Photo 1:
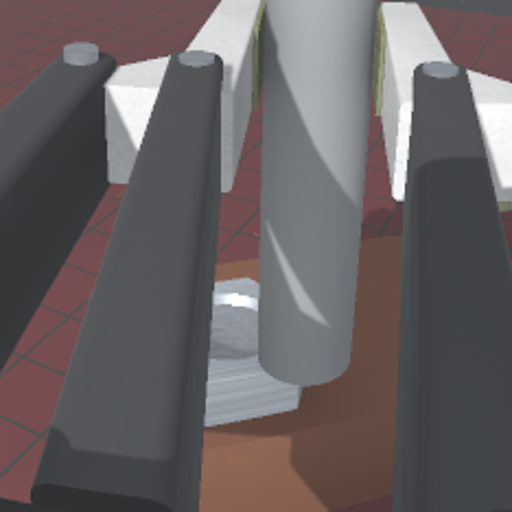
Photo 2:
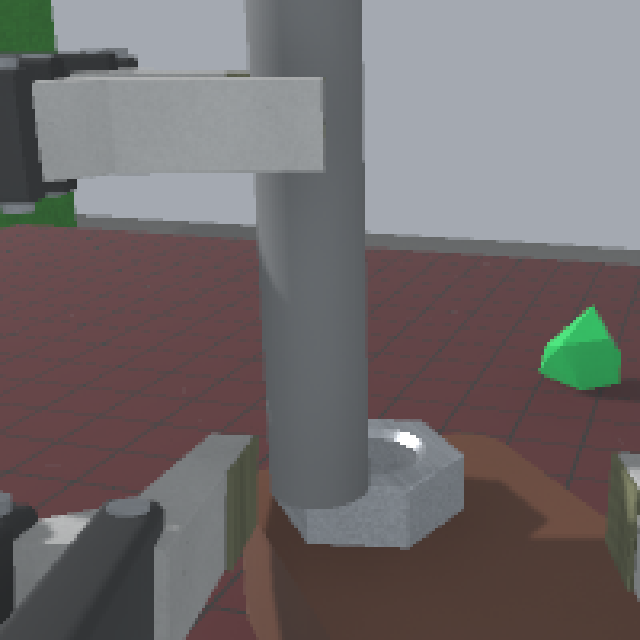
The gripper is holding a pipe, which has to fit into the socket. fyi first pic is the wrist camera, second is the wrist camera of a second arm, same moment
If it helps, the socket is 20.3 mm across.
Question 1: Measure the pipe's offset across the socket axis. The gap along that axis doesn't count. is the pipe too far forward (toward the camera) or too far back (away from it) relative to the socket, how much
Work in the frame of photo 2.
too far forward, 16.2 mm
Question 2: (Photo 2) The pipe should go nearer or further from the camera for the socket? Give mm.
Further, 16.2 mm.
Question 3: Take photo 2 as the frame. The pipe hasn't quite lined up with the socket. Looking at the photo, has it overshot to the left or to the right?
It has overshot to the left.
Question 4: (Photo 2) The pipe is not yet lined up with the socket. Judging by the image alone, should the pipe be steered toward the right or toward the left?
Toward the right
